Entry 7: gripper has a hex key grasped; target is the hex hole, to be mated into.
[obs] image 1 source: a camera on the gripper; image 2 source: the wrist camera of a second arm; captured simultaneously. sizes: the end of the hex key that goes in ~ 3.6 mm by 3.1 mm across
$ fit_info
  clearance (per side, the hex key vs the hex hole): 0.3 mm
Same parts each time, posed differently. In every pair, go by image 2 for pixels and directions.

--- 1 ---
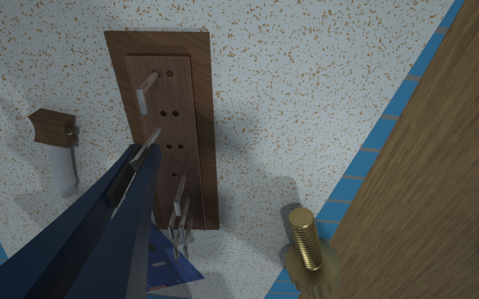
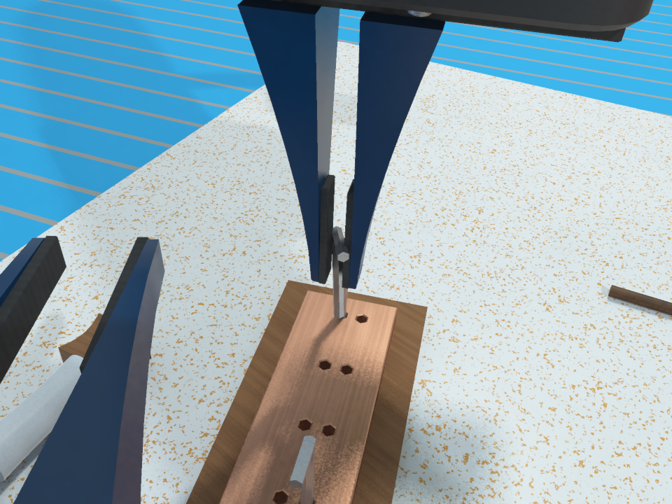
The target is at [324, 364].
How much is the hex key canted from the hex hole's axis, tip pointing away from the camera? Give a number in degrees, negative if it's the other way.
-2
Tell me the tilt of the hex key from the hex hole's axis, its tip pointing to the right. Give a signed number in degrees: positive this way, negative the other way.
4
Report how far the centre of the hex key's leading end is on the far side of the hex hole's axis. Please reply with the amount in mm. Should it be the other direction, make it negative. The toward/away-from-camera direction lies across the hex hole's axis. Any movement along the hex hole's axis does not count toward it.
1.1
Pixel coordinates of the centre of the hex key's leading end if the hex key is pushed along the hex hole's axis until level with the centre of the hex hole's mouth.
[335, 362]

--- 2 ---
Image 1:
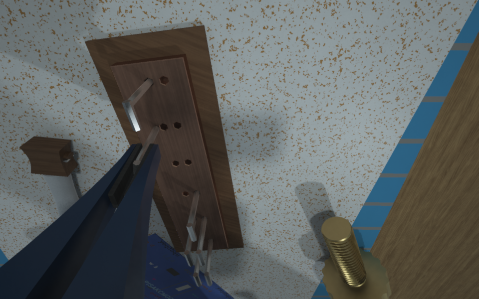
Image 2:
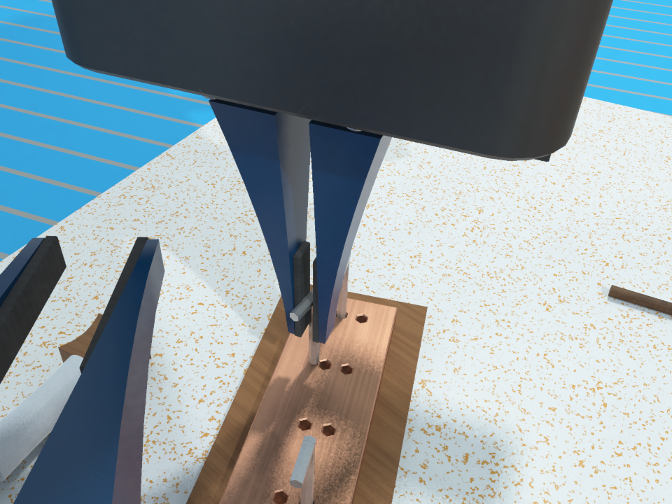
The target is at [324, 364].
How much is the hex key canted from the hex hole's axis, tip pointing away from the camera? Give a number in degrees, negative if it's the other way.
2
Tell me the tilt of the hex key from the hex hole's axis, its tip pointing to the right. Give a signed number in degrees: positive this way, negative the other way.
1
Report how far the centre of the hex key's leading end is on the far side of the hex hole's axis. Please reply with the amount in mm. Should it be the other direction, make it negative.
0.9
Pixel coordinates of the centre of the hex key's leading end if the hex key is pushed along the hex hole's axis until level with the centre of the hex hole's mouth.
[314, 362]

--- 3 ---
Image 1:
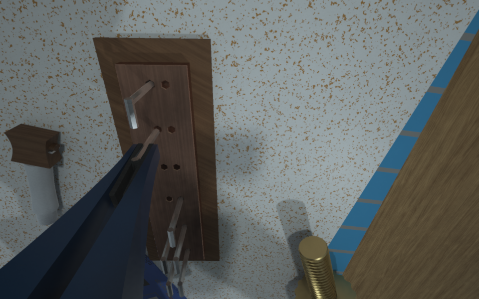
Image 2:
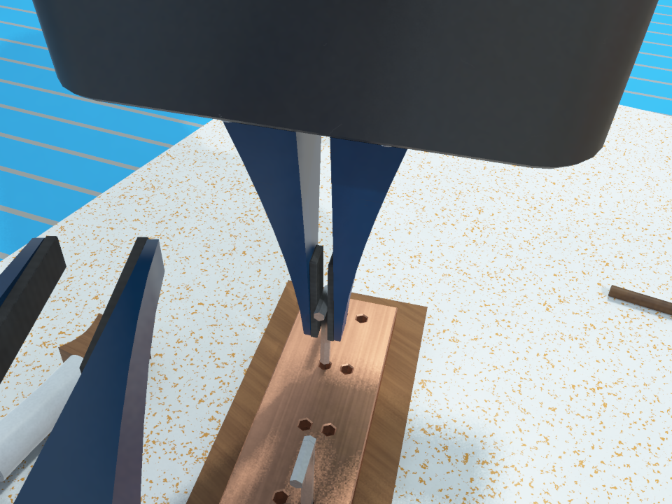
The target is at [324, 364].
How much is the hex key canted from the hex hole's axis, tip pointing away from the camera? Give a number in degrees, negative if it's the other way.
0
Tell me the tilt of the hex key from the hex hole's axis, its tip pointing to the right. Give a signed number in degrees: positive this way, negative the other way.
0
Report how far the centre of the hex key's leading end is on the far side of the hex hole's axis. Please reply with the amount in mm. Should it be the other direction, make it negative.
0.0
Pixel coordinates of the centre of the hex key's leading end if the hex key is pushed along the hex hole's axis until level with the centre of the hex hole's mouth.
[324, 364]

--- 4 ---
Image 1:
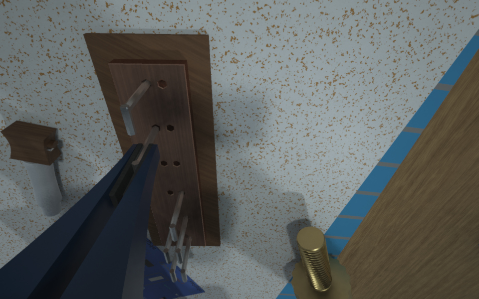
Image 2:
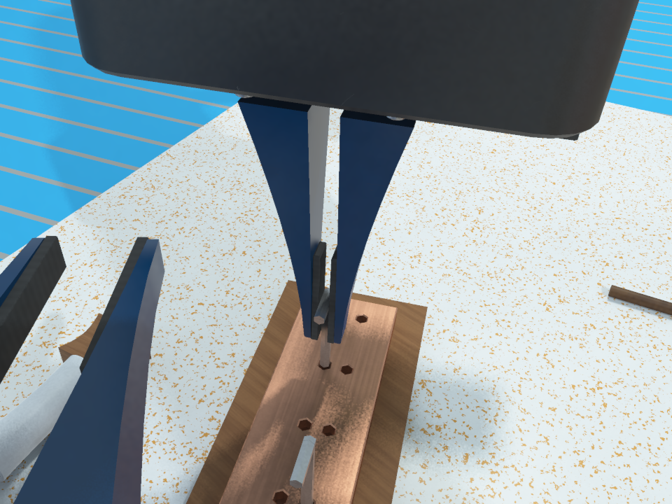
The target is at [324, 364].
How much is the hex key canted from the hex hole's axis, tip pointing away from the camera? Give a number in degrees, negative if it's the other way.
0
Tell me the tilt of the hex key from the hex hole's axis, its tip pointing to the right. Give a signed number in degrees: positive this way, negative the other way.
0
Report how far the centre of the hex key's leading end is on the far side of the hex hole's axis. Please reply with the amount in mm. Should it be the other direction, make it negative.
0.0
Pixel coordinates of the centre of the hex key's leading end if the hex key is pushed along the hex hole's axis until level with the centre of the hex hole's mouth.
[324, 364]

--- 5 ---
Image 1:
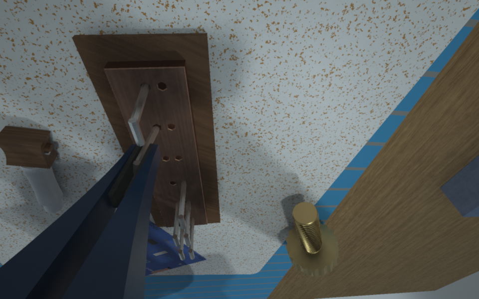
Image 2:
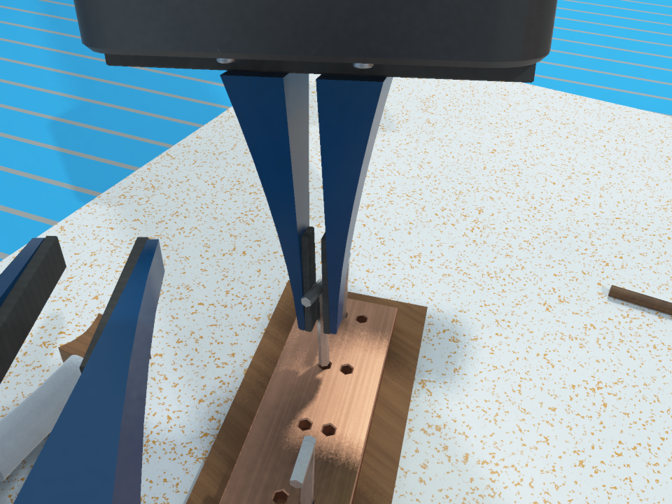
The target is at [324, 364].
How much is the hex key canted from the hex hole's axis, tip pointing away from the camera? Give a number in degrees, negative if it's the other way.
-10
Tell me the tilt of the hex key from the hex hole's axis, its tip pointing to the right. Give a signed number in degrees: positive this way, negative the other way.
3
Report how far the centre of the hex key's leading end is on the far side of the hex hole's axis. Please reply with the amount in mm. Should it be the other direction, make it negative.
-0.1
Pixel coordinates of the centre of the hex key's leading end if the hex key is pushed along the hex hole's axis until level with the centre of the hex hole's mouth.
[324, 364]

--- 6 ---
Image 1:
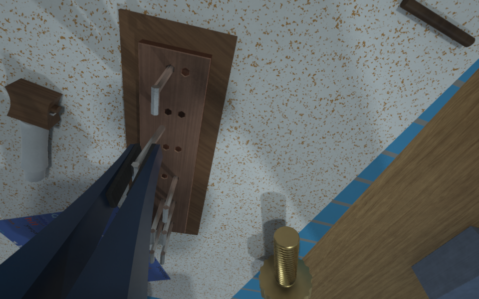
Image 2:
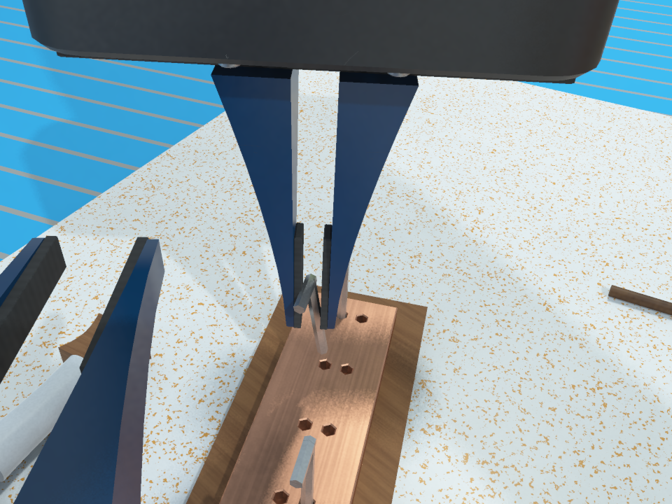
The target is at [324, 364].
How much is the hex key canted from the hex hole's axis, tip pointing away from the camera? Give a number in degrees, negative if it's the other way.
3
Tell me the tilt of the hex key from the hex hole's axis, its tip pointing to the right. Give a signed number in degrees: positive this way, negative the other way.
8
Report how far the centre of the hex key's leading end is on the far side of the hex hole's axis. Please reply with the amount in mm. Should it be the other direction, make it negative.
-3.5
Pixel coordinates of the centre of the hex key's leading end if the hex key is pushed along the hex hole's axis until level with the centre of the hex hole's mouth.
[321, 372]
